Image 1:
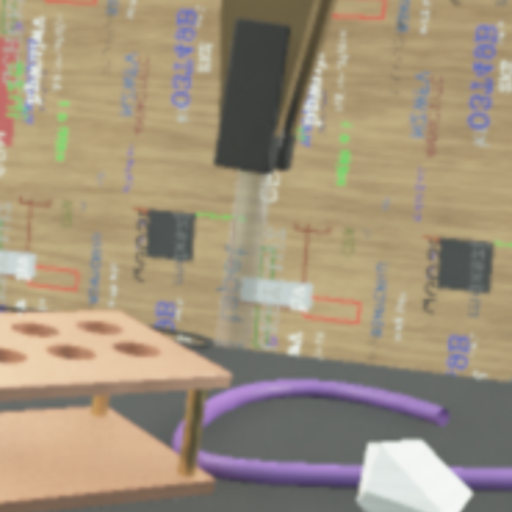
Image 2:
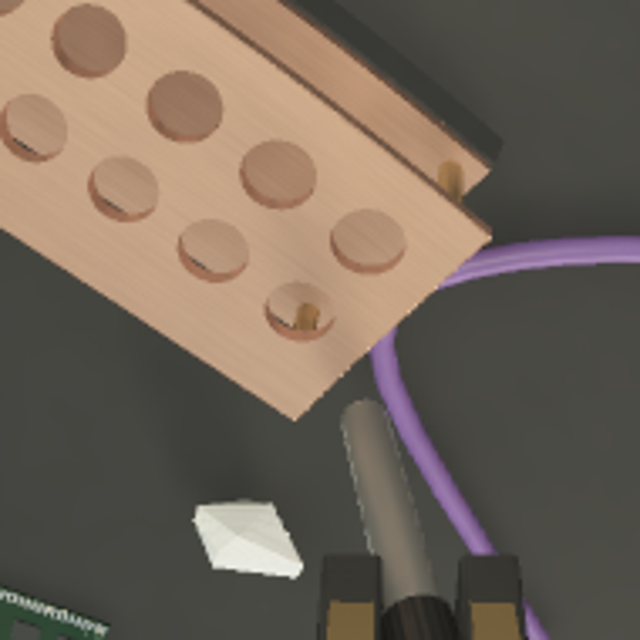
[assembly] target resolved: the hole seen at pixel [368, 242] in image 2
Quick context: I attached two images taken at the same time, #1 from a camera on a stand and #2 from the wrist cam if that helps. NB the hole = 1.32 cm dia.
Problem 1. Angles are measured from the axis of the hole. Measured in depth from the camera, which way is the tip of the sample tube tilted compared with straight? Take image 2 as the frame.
Away from the camera

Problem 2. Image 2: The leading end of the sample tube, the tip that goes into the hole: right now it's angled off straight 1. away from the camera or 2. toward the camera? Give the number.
1

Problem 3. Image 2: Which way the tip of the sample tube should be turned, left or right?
It should be turned to the right.

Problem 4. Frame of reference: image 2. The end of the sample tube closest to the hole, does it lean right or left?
It leans left.

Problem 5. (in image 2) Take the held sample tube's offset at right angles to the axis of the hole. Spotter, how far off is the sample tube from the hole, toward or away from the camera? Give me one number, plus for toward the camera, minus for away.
-37.1 mm

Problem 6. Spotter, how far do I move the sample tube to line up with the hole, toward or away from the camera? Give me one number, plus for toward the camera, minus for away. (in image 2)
+37.1 mm

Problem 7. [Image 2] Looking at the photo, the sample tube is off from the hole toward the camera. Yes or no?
No
